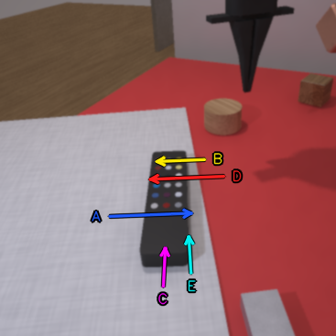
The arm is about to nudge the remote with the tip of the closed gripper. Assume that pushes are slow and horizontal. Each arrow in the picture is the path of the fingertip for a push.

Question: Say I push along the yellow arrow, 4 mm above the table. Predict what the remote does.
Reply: It slides, and turns counterclockwise by about 20° (seen from above).
